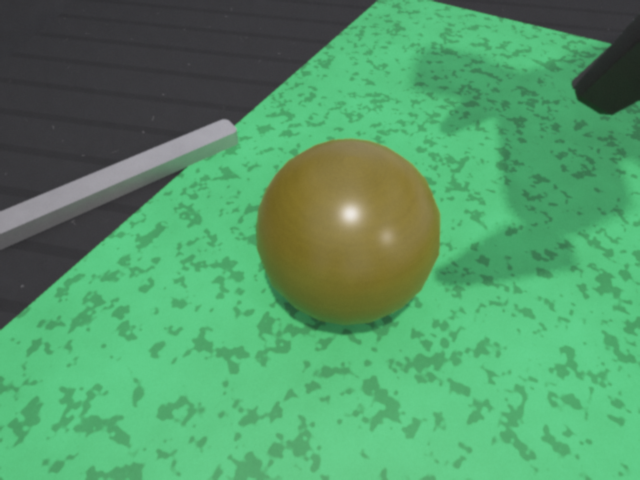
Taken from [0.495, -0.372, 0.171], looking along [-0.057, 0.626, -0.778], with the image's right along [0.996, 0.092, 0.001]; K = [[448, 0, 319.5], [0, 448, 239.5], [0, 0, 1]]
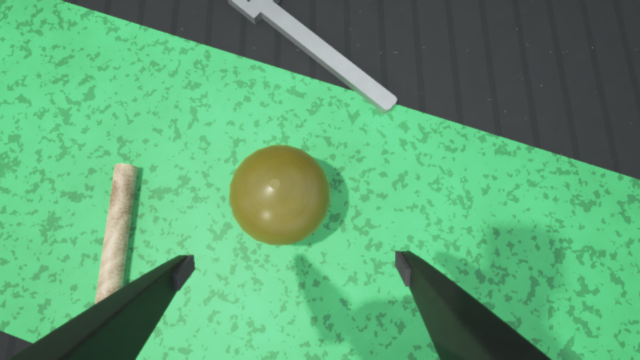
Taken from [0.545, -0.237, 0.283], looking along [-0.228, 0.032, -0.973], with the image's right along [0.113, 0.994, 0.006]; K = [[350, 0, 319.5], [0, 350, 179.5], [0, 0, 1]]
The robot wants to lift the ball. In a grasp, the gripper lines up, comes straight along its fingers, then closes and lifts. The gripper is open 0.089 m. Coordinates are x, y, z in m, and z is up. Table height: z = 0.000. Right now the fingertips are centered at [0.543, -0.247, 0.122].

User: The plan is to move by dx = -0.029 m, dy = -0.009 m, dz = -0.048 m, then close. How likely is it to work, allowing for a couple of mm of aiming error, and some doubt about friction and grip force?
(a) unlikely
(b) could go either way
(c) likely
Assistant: a
